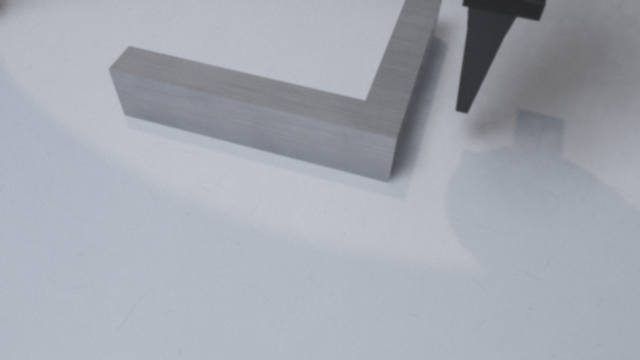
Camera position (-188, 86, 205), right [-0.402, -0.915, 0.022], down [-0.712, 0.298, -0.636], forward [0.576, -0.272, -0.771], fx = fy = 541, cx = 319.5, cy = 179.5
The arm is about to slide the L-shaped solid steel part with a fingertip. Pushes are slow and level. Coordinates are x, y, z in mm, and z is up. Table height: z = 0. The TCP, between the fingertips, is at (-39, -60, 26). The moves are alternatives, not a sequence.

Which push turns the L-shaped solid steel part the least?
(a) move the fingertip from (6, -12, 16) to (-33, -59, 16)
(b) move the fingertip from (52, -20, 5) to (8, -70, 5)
(a)
